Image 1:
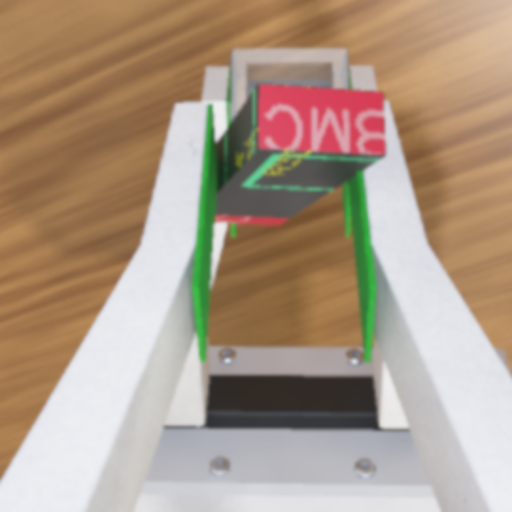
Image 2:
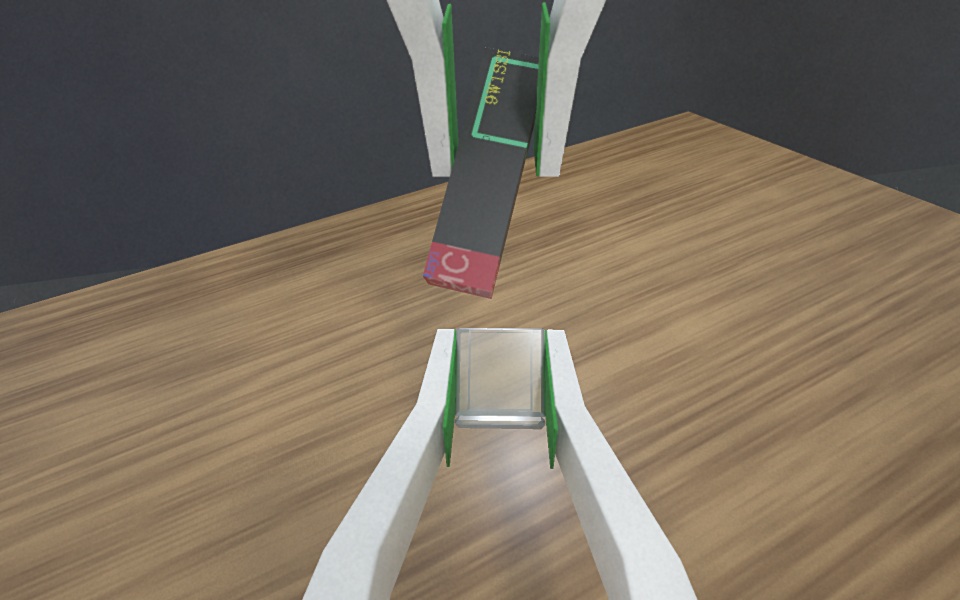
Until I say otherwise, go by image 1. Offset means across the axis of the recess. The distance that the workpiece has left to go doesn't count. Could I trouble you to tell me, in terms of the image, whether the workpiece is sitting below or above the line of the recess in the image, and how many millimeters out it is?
Below, 23.8 mm

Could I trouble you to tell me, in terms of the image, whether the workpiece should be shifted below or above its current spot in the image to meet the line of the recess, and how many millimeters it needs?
Above, 23.8 mm

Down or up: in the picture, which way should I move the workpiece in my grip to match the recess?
up

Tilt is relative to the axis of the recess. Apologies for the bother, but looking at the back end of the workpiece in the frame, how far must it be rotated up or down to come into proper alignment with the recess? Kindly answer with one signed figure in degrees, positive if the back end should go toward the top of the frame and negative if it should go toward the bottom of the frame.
-2°

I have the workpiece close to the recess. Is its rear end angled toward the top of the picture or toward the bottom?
Top

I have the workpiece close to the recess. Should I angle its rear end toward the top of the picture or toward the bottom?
Bottom

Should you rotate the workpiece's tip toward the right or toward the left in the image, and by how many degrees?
Toward the right, 13°

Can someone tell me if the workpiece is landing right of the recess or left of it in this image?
It's landing left of it.

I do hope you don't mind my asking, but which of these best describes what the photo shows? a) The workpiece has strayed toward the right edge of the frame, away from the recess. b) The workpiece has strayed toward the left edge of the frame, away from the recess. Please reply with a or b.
b

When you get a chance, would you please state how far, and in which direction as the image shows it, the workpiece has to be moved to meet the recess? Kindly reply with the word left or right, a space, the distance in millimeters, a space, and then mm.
right 10.2 mm
